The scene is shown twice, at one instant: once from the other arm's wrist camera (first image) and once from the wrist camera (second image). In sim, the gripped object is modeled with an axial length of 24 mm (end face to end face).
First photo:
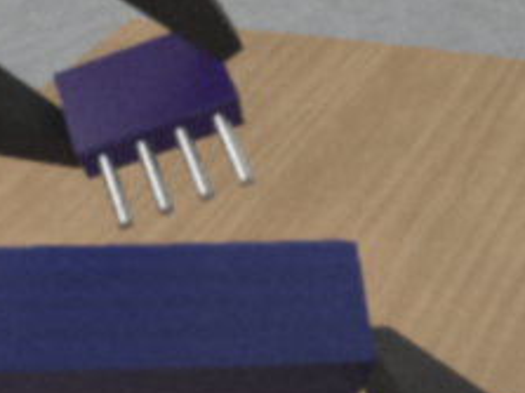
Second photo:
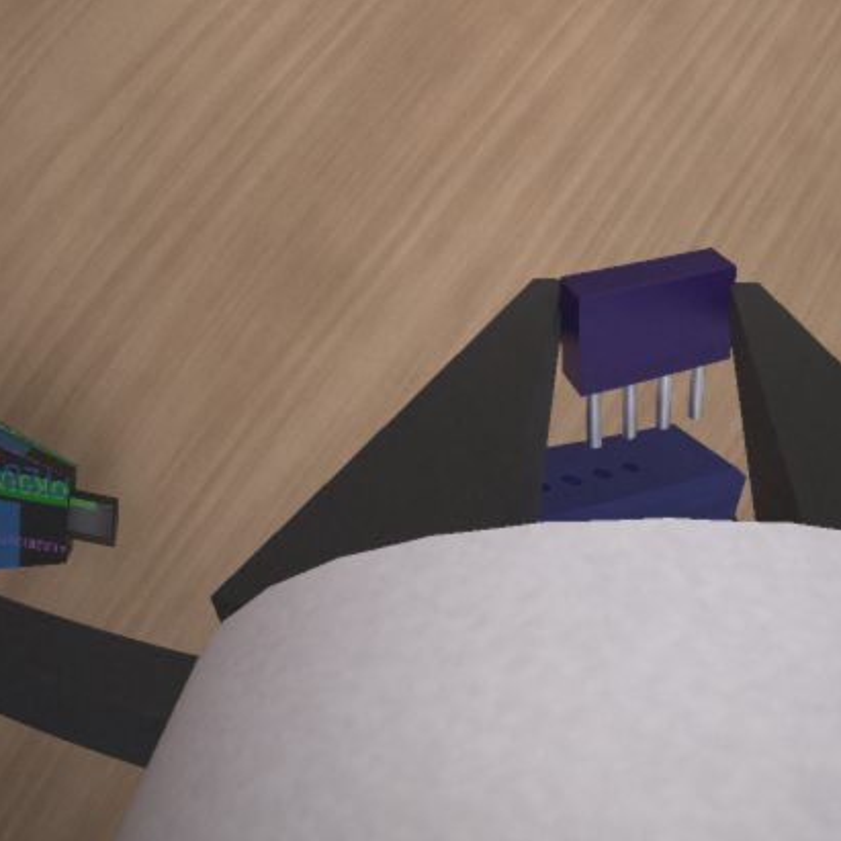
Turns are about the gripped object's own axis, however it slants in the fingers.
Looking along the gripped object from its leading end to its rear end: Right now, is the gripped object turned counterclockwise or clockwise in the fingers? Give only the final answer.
clockwise

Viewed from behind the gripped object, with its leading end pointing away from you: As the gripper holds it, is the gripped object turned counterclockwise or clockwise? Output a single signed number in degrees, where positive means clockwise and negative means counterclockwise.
-27

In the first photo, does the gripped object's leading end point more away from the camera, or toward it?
toward

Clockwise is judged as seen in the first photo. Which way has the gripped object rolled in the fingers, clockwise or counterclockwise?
clockwise

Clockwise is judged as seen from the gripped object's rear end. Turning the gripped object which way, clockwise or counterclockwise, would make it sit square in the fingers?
clockwise
